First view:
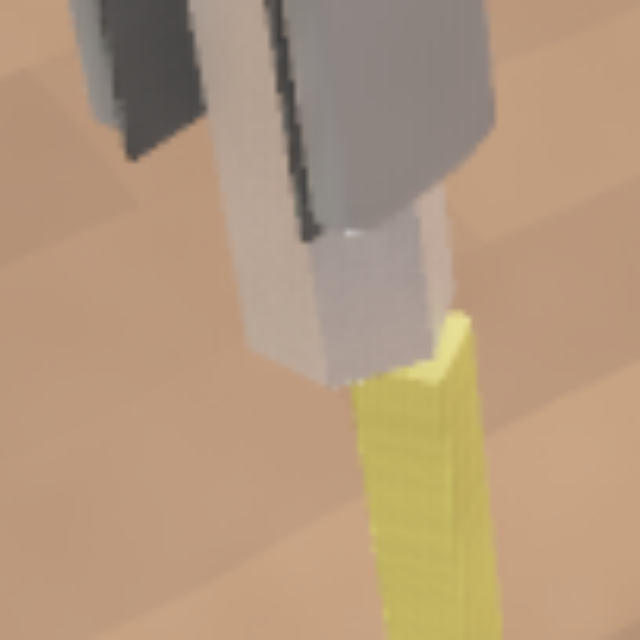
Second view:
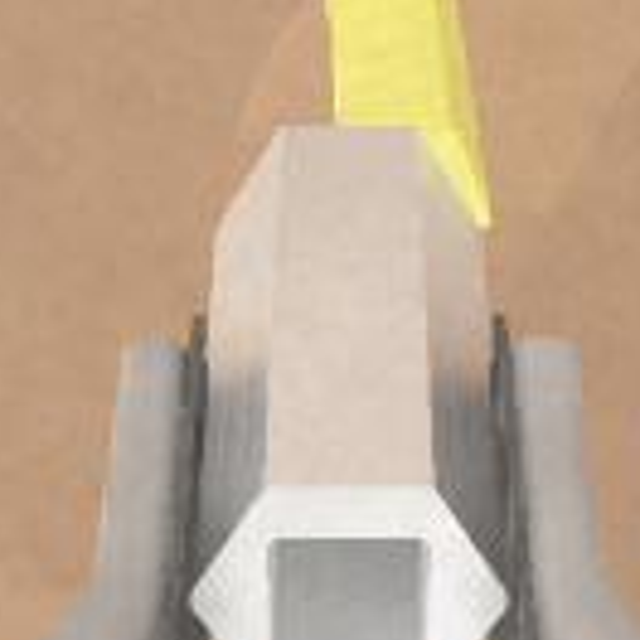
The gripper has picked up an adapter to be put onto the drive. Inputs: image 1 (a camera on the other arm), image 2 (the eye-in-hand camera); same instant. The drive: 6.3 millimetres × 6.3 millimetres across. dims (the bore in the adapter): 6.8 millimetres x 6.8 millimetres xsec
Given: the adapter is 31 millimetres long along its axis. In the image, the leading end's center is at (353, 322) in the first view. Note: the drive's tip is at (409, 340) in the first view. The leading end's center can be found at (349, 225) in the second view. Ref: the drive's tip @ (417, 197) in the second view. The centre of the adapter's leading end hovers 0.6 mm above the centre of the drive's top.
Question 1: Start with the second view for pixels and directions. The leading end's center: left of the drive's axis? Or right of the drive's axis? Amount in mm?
Left, 3.7 mm

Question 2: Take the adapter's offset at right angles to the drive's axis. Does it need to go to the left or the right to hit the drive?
right

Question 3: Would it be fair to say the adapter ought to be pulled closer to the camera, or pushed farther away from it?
pulled

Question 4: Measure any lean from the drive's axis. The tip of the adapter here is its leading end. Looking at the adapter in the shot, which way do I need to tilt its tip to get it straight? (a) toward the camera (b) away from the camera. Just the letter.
a

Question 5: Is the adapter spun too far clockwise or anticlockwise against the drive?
clockwise

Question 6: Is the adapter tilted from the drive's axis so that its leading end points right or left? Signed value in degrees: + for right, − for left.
2

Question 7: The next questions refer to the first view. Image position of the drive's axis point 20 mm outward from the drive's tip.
(378, 94)

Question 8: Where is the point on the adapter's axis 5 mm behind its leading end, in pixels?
(344, 261)

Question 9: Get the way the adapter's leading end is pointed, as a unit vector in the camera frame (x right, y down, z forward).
[0.00, 0.76, 0.66]

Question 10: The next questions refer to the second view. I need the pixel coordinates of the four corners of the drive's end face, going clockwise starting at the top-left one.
(338, 168), (454, 127), (494, 225), (380, 264)

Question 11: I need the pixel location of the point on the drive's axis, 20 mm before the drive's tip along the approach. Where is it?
(445, 437)

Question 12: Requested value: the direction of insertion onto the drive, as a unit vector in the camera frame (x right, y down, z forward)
[-0.04, -0.66, 0.75]

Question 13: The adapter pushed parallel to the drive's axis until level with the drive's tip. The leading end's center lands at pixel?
(348, 218)

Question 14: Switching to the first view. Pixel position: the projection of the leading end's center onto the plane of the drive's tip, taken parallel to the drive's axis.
(353, 329)
